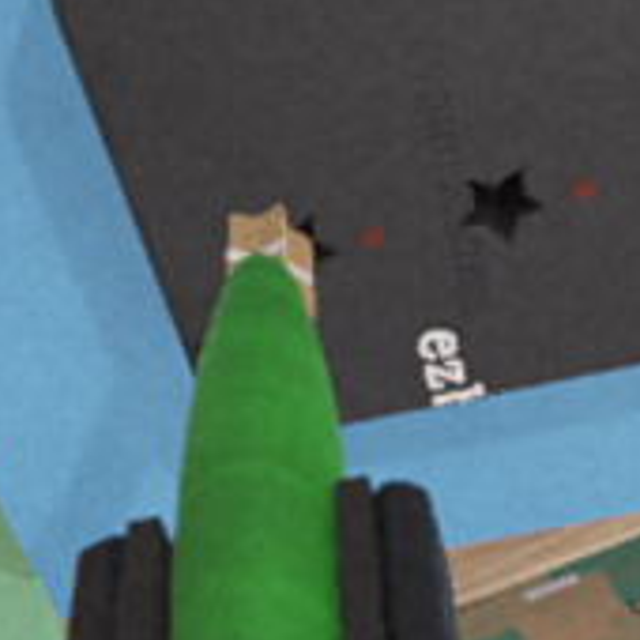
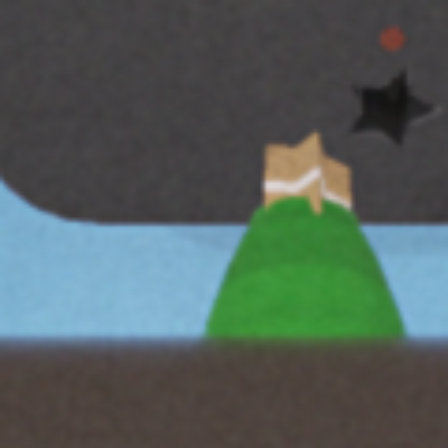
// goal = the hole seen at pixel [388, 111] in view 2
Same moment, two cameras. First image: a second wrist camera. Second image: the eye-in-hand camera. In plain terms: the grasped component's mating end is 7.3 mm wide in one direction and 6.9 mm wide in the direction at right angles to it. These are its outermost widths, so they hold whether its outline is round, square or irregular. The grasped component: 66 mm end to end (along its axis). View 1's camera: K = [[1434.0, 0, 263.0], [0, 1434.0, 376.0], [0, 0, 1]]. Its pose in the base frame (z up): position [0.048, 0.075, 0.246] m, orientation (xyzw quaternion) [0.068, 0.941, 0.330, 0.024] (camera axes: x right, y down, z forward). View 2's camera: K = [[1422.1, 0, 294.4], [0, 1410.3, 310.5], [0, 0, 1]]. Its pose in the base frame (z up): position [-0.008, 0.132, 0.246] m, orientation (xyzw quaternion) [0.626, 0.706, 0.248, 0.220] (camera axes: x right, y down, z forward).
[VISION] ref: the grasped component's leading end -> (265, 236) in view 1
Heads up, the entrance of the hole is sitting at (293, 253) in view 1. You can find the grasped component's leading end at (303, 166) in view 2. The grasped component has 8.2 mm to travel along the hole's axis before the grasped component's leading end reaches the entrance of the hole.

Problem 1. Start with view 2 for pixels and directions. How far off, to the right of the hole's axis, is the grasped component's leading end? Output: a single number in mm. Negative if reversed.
-7.7
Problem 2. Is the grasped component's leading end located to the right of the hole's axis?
no
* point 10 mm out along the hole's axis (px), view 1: (294, 318)
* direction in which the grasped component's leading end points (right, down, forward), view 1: [0.00, -0.62, 0.78]
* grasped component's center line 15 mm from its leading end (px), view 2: (304, 272)
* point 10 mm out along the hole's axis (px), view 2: (395, 172)
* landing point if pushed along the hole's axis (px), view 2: (303, 116)
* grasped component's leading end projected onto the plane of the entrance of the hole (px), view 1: (265, 186)
